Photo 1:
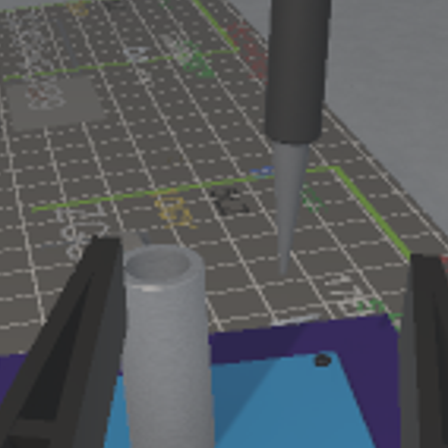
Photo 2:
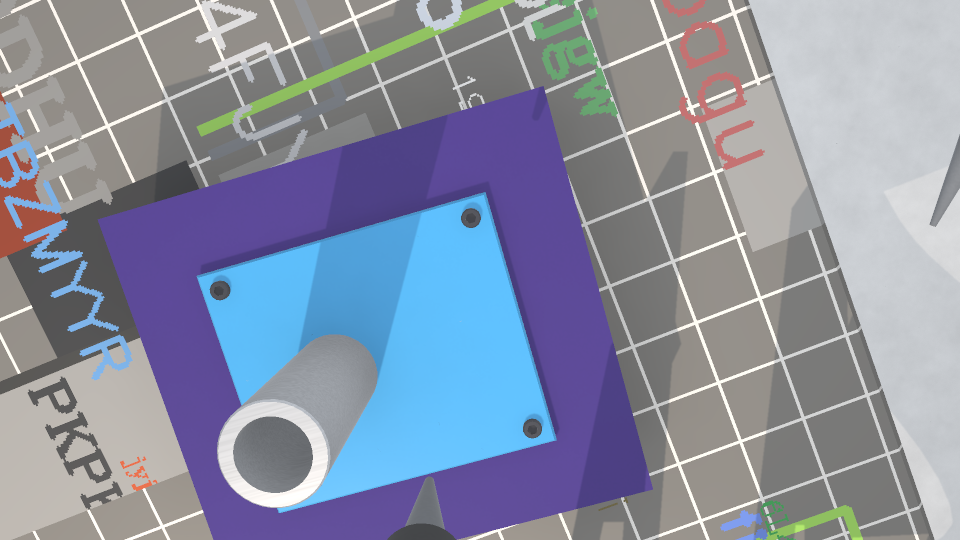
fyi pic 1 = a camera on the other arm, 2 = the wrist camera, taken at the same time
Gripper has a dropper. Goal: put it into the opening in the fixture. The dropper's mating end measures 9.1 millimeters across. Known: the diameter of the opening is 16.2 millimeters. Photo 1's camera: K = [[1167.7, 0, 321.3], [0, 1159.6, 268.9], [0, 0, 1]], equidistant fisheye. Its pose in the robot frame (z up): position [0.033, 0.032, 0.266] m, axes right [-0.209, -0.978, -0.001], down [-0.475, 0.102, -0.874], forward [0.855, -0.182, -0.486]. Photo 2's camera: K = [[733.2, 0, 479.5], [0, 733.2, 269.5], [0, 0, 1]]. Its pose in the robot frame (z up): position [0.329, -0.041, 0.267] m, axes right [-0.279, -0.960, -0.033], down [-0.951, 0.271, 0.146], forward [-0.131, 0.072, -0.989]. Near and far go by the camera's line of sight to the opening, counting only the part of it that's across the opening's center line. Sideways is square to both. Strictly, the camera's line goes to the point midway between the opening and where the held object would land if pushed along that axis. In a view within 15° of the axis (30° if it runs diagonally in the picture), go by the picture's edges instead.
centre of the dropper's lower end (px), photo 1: (283, 273)
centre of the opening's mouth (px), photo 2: (272, 455)
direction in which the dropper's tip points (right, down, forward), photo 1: [-0.07, 0.90, 0.42]
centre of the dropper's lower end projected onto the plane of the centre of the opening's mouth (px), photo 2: (430, 477)
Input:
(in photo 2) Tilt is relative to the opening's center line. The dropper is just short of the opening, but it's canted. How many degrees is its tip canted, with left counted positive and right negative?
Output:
+2°
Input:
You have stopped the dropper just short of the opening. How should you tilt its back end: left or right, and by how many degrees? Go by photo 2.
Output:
Left, 2°
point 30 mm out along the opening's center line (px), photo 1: (149, 153)
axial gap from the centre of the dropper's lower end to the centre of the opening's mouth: 1.4 mm
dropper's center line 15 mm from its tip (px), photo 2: (426, 511)
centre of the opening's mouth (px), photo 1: (157, 265)
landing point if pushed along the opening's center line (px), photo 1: (283, 278)
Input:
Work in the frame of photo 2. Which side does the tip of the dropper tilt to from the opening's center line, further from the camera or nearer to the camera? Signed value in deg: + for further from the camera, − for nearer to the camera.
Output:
+6
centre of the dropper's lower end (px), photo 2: (429, 481)
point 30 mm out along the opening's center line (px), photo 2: (214, 529)
